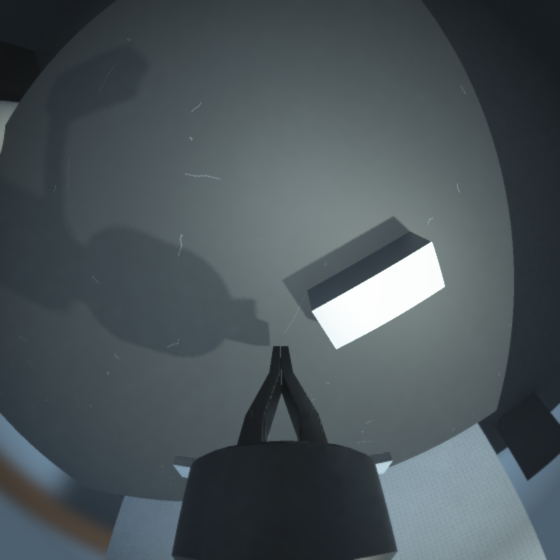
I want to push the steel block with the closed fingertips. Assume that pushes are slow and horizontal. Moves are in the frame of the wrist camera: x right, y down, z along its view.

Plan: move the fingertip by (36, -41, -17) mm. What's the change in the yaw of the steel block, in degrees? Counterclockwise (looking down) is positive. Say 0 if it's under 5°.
-16

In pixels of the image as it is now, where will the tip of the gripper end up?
(339, 301)
